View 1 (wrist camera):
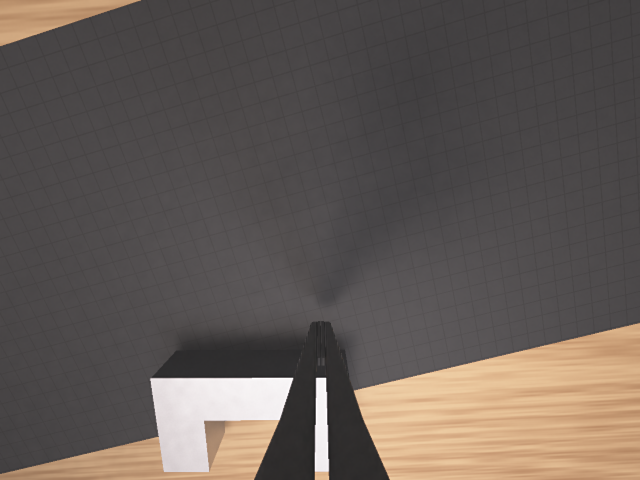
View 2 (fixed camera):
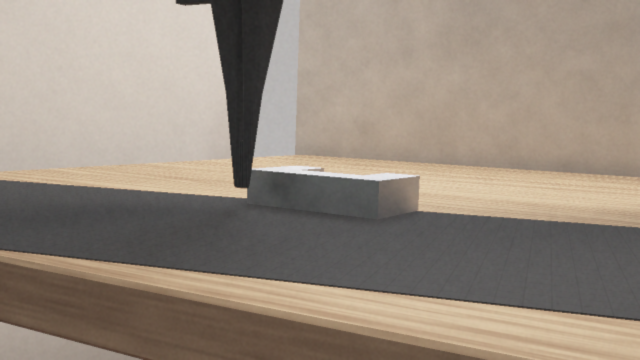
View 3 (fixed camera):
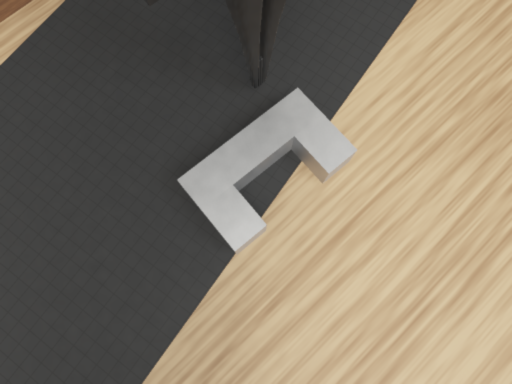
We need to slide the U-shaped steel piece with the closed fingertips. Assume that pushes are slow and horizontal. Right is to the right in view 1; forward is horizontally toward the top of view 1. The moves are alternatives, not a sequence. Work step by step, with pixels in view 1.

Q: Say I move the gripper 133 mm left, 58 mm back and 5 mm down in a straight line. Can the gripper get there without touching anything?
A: Path of the gripper's tip: (320, 324) to (105, 406)
Height above the table: 14 mm to 9 mm
After 57 mm, a finger hits the U-shaped steel piece at (230, 378).
Answer: No

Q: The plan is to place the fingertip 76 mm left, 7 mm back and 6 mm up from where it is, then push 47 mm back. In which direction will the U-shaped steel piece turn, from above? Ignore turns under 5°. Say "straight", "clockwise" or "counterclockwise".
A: Center of mass: (257, 400)
Path: (179, 342) to (188, 417)
Looking along the push, its line passes 38 mm right of the center of mass.
Pushing on the right turns it counterclockwise.
Answer: counterclockwise

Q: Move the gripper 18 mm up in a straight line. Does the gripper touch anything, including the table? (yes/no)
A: Path of the gripper's tip: (320, 324) to (321, 343)
Height above the table: 14 mm to 32 mm
Nothing is in the way.
Answer: no

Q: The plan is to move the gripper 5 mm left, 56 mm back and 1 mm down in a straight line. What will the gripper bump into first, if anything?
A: Path of the gripper's tip: (320, 324) to (312, 409)
Height above the table: 14 mm to 13 mm
After 24 mm, a finger hits the U-shaped steel piece at (323, 378).
Answer: The U-shaped steel piece
